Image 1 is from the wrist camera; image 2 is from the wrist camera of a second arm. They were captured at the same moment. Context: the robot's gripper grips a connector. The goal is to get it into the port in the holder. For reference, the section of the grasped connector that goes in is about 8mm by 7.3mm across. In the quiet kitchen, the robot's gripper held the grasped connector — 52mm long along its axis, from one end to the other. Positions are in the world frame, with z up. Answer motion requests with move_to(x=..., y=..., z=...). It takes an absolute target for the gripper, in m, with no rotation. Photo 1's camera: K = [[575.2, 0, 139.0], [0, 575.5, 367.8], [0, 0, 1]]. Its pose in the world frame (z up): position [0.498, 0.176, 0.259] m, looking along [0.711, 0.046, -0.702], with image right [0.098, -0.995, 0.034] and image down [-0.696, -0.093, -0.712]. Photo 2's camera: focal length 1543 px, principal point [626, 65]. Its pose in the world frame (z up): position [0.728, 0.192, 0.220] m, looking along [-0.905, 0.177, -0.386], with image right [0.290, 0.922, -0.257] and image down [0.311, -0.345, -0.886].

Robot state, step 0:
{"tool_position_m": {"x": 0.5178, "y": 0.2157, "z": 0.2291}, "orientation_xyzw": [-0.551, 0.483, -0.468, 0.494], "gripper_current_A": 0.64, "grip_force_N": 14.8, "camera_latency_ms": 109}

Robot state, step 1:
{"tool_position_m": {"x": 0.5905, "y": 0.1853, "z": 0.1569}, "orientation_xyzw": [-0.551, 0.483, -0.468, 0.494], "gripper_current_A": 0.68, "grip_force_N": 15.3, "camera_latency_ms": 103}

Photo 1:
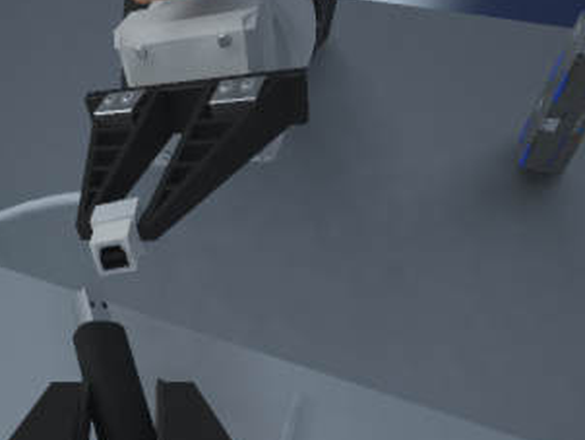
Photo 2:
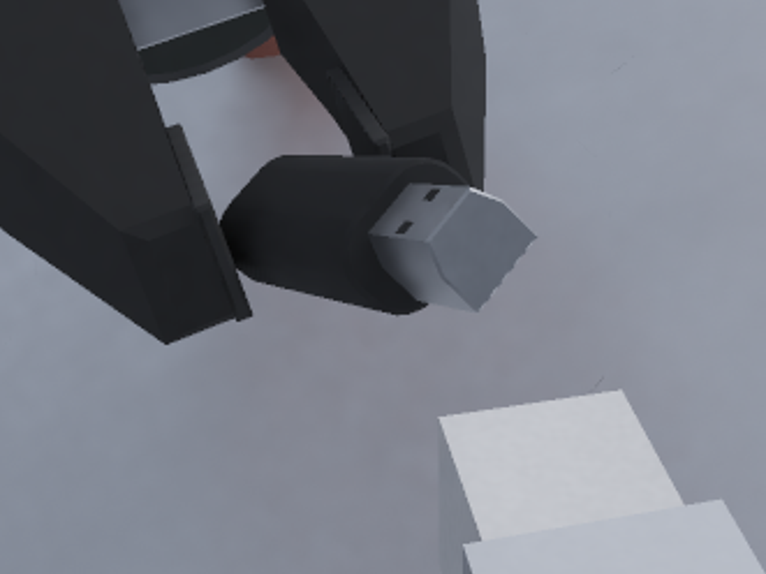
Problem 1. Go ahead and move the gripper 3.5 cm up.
move_to(x=0.5905, y=0.1853, z=0.1919)
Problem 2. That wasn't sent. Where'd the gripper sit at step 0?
{"x": 0.5178, "y": 0.2157, "z": 0.2291}
